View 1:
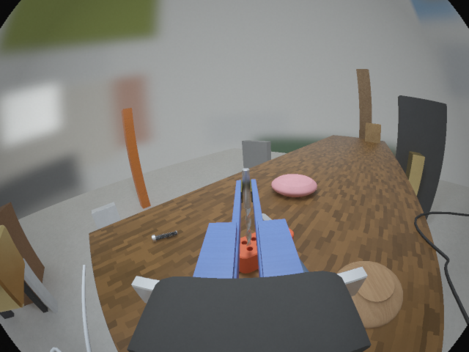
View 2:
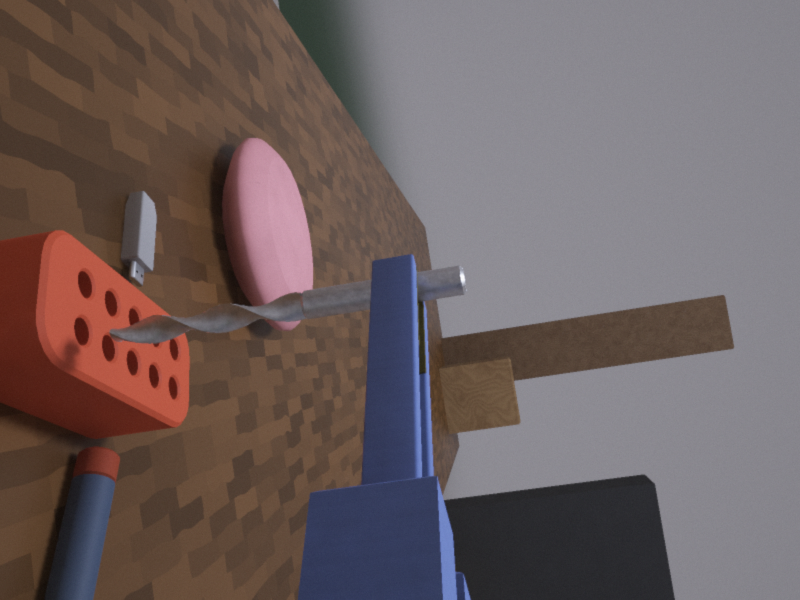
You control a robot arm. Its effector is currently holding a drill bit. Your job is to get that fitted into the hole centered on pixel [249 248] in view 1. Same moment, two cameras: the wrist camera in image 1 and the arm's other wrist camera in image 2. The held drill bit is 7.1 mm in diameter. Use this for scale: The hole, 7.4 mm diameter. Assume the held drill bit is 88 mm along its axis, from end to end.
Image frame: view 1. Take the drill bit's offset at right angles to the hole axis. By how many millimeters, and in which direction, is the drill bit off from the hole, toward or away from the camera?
6 mm toward the camera
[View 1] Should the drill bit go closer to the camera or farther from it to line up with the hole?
Farther
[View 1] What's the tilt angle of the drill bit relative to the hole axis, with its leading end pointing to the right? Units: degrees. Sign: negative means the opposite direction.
-1
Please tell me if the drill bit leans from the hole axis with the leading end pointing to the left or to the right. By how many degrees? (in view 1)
1° left
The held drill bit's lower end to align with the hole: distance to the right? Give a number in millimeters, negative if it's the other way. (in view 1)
1
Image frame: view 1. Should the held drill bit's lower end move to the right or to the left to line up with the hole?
Right
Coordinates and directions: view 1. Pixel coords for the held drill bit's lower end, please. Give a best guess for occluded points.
[248, 244]
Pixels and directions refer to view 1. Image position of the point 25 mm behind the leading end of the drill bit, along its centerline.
[248, 226]
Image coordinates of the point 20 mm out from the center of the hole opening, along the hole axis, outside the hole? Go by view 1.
[249, 235]
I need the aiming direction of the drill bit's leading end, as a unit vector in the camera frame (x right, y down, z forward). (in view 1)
[0.07, 0.95, 0.31]
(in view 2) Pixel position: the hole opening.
[83, 331]
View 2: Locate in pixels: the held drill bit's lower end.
[116, 335]
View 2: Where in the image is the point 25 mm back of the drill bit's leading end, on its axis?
[212, 320]
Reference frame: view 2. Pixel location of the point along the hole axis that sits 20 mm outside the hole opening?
[156, 319]
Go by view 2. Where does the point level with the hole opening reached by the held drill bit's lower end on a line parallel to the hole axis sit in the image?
[74, 342]
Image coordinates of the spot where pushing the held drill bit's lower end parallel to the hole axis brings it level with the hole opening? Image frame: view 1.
[249, 251]
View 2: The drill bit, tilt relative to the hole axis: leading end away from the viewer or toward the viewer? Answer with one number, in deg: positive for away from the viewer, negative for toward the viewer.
-1
